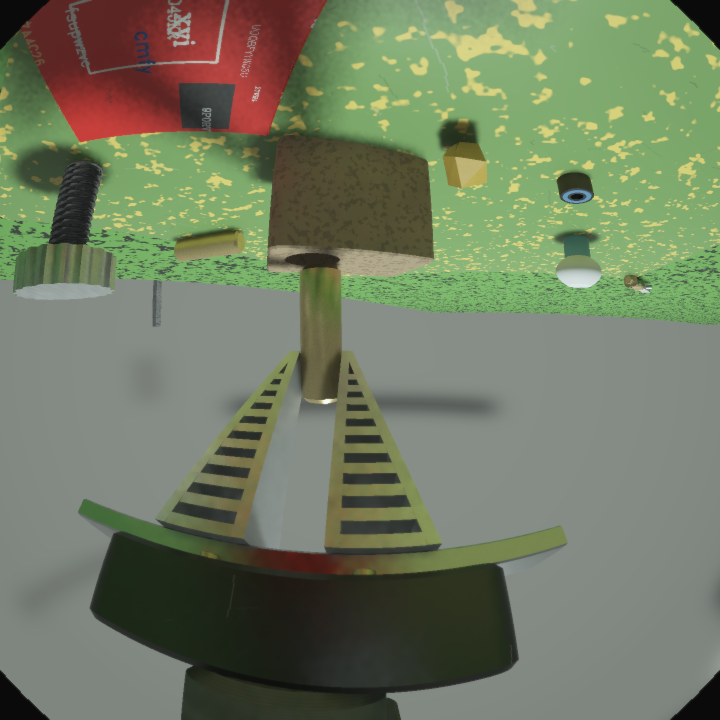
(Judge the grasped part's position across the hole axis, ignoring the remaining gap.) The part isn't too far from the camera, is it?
Yes, it is.
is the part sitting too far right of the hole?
yes
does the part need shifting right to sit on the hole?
no
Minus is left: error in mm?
3 mm
